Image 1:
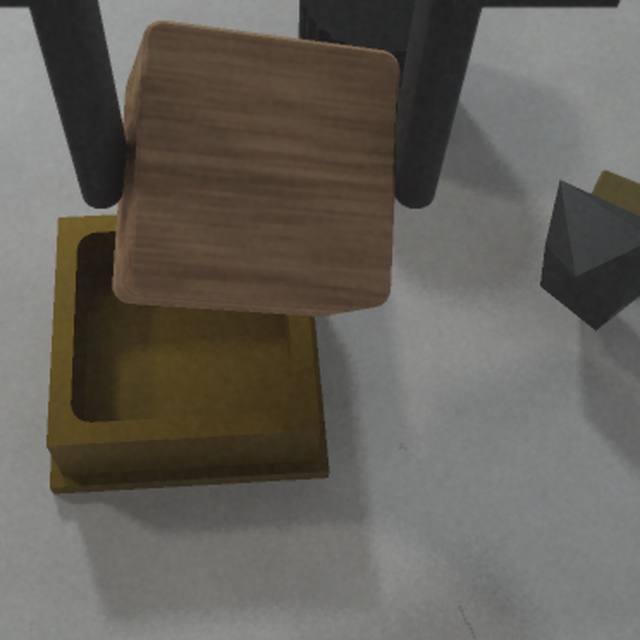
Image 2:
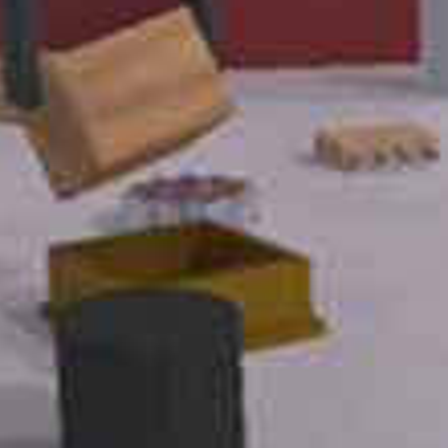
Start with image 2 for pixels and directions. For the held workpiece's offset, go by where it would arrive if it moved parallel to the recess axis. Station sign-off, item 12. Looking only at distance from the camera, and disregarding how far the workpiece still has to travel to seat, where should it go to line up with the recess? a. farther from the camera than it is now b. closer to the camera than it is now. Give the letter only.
a

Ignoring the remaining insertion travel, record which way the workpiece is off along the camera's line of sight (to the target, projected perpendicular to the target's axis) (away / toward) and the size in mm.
Toward, 10.8 mm

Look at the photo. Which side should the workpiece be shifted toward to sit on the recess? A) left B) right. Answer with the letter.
B

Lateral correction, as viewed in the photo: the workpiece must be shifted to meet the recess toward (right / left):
Right

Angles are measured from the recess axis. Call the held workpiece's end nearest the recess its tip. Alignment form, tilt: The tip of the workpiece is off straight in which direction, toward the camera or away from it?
The tip is off straight by 17° toward the camera.

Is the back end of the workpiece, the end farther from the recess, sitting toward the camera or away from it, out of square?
Away from it

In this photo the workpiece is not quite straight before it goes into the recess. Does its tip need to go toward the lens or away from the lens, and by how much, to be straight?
Away from the lens, 17°

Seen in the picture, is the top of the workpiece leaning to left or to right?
left

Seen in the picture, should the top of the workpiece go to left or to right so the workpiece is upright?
right

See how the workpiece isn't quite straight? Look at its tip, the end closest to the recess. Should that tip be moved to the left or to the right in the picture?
Left
